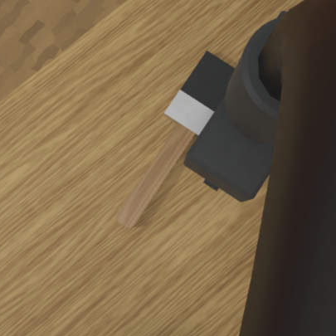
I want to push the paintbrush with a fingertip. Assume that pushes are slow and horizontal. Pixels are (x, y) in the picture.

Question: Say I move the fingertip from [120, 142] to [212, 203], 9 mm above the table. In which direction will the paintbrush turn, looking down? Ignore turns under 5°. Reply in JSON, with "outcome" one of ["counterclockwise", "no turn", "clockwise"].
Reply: {"outcome": "counterclockwise"}
